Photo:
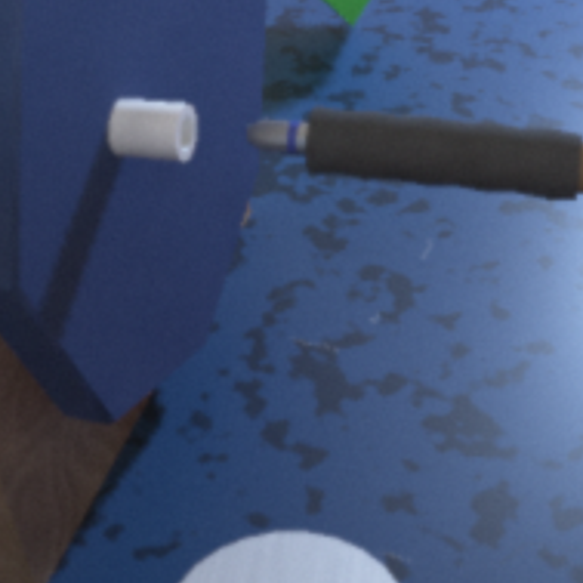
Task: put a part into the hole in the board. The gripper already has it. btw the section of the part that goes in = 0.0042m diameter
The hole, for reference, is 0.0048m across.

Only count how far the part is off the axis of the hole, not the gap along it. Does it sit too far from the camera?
No.

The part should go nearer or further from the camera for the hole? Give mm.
Further, 2 mm.

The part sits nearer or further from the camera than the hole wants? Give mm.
Nearer, 2 mm.
